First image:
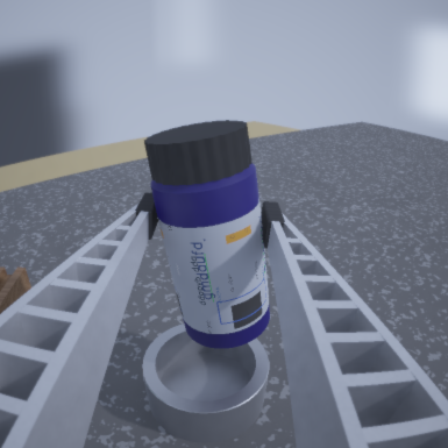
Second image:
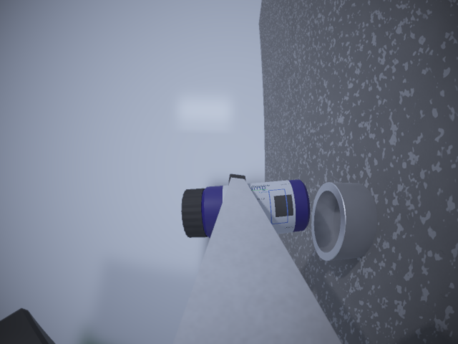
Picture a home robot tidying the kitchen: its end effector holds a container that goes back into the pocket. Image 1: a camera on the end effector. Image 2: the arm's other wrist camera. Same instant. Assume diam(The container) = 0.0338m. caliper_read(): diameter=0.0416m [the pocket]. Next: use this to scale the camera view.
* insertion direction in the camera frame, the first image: [0.02, 0.92, 0.40]
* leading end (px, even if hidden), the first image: [227, 321]
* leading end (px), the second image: [303, 204]
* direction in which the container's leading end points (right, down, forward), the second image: [1.00, -0.08, -0.06]
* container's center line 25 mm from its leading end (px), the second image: [265, 208]
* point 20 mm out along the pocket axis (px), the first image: [204, 326]
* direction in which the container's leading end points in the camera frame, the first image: [0.16, 0.91, 0.38]

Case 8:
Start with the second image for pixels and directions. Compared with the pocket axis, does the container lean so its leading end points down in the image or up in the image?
up
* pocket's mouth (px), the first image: [205, 361]
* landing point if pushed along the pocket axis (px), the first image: [226, 349]
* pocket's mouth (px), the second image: [325, 221]
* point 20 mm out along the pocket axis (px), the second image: [297, 221]
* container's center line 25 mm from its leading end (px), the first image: [219, 270]
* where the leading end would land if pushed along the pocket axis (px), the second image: [325, 205]

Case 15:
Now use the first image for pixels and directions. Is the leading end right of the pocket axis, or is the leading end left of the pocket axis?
right

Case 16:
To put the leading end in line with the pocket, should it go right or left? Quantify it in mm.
9.0 mm left

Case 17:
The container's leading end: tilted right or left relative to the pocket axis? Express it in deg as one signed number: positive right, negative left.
8

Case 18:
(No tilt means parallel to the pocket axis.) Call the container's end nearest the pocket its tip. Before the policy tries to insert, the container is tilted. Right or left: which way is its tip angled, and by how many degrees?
Right, 8 degrees
